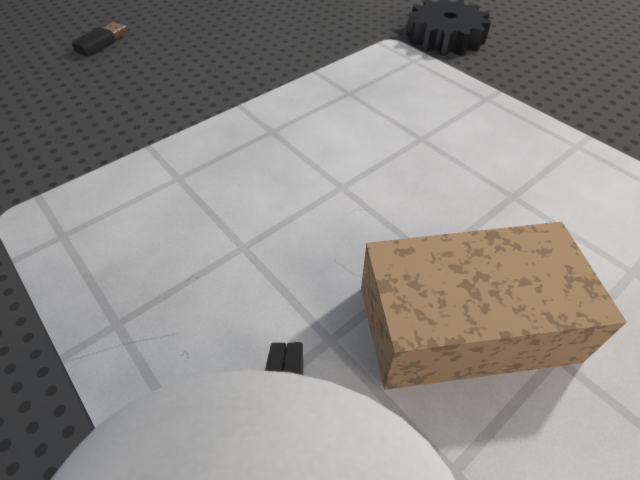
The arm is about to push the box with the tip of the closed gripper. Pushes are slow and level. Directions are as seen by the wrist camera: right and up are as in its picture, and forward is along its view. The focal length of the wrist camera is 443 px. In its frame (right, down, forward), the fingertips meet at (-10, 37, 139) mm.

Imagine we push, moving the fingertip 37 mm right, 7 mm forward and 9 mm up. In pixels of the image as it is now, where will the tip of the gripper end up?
(401, 323)

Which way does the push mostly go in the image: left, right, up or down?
right

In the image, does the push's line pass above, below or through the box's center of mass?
Through it

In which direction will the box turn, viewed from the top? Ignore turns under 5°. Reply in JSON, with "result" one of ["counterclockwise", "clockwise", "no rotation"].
{"result": "no rotation"}

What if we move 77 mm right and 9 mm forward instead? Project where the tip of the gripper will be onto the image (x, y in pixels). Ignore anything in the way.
(521, 350)

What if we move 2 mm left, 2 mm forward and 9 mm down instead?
(281, 382)
